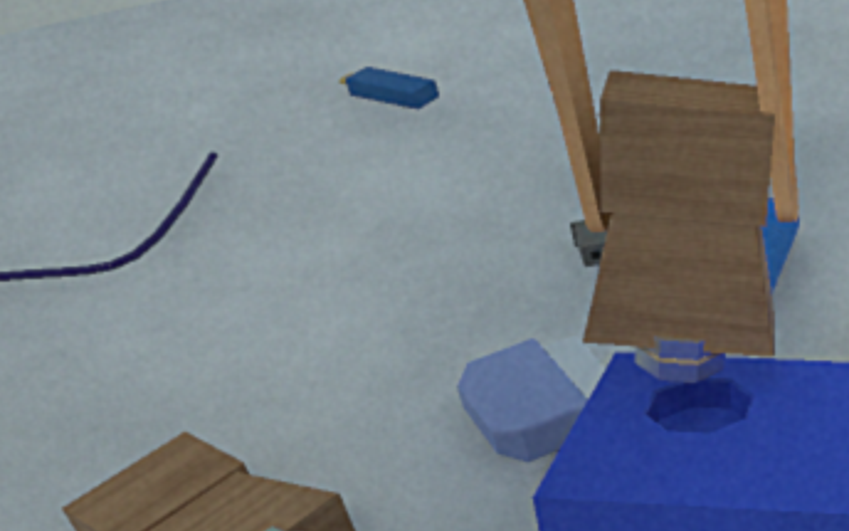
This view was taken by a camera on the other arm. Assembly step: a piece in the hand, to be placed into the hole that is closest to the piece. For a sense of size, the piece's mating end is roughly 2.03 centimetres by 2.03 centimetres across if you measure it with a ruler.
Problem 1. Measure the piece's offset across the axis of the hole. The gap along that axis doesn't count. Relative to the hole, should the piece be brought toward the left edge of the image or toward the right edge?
It should be brought toward the right edge.
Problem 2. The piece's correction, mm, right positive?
3 mm
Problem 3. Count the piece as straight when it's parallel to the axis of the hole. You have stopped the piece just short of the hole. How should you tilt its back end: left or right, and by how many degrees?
Left, 7°
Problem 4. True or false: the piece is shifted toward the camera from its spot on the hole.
False
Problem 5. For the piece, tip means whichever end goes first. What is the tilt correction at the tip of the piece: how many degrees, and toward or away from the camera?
5° toward the camera
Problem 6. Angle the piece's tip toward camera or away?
toward
